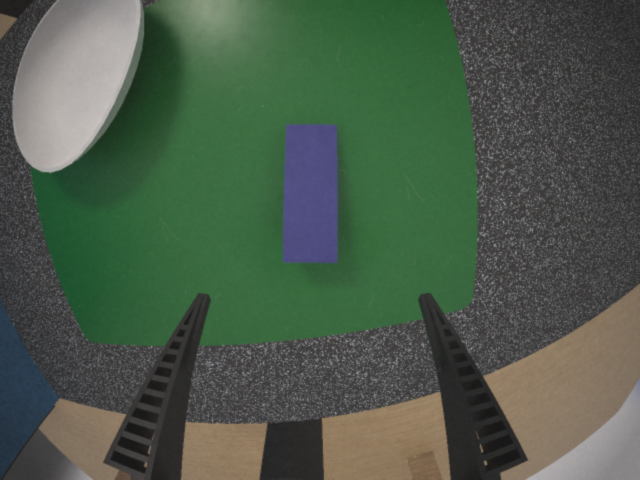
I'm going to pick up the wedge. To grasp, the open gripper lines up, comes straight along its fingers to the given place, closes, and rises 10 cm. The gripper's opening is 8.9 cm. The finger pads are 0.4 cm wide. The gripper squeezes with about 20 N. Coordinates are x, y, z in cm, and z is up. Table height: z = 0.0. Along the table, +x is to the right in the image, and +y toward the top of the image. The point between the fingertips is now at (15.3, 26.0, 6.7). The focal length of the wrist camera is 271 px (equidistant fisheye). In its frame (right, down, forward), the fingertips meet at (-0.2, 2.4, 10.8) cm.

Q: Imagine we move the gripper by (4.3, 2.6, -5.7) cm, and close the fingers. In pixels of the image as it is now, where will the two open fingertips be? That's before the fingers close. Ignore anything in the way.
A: (312, 208) and (453, 211)

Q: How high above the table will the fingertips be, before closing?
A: 1.0 cm

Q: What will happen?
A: A finger hits the wedge on the way in.
